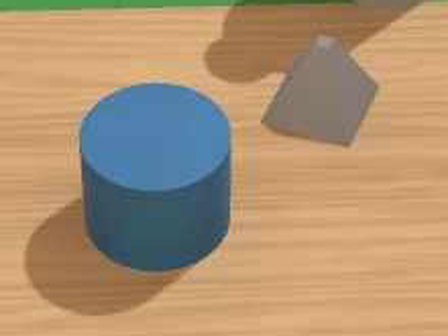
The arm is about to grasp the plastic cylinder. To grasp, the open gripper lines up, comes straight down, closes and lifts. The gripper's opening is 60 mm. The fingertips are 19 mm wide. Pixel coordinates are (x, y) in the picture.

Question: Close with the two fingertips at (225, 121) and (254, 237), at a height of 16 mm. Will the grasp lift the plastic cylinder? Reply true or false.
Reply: false
